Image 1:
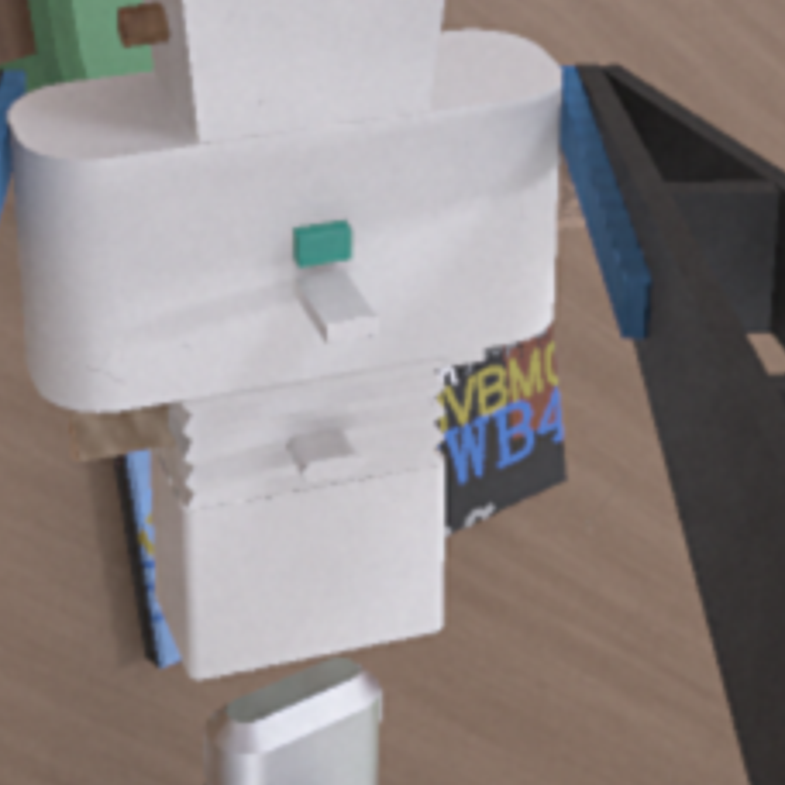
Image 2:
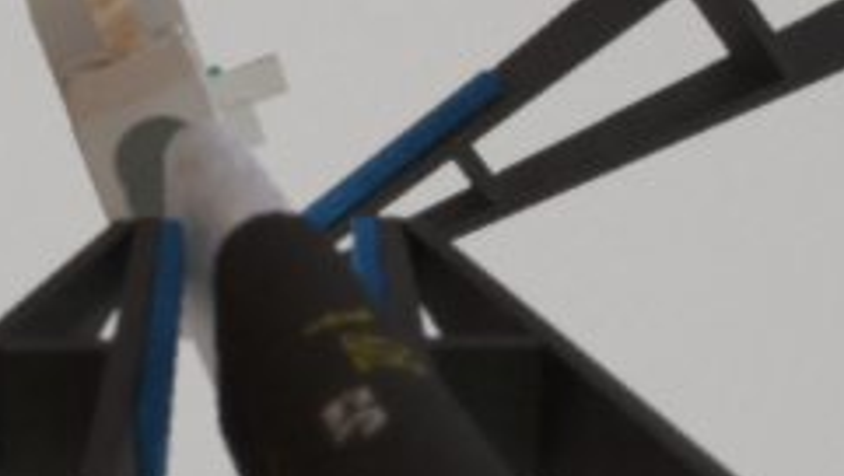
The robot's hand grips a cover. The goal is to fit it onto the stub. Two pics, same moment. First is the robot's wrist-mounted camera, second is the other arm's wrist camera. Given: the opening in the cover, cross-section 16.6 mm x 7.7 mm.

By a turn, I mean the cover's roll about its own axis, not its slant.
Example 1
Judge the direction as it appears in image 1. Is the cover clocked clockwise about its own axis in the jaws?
no
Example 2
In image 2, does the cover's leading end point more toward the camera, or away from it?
toward
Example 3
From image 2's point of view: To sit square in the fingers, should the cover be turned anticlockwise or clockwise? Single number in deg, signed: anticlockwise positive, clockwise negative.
+17
